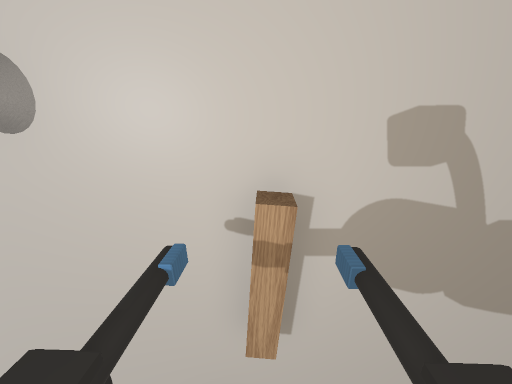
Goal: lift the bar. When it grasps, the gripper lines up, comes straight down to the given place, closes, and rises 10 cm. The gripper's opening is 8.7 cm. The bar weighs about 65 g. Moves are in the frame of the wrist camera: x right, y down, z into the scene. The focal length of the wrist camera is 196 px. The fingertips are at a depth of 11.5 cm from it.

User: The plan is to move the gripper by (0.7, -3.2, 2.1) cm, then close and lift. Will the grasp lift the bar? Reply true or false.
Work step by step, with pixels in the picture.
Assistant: Open fingertips: (207, 198) and (333, 197)
Their height above the table: 1.6 cm
Way in: clear.
The fingers overlap it by 1.1 cm from their tips.
Width at the pads: 2.6 cm
Once gripped, the pads press on it head-on.
Weight: about 65 g
Center of mass: (267, 280), 7.3 cm horizontally from the middle of where it's gripped
The pads can hold that.
Answer: true
